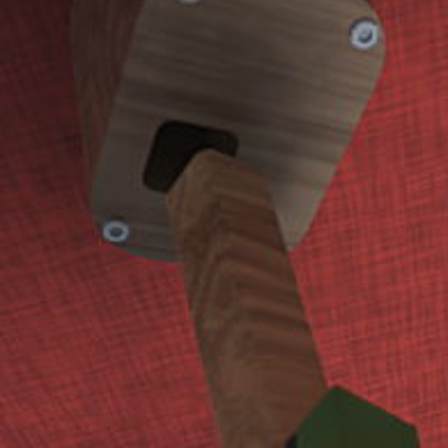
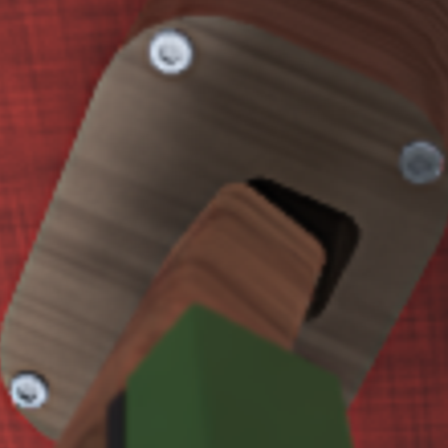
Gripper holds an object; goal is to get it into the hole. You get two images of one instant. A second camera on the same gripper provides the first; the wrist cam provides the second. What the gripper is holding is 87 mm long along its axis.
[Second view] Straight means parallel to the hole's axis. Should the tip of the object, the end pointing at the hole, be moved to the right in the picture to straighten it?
No
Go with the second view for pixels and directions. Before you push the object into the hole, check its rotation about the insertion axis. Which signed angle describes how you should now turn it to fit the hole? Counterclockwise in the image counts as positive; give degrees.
+14°
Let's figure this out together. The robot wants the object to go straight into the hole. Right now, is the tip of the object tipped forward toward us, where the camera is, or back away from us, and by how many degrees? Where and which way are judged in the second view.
Back away from us, 5 degrees.
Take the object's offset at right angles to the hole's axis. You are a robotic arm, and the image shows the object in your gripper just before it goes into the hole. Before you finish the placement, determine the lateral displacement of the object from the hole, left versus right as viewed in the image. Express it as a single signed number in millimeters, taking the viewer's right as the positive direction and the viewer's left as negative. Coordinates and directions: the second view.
-3 mm
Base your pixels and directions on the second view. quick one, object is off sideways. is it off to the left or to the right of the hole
to the left
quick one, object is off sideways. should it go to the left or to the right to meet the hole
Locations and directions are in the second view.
to the right
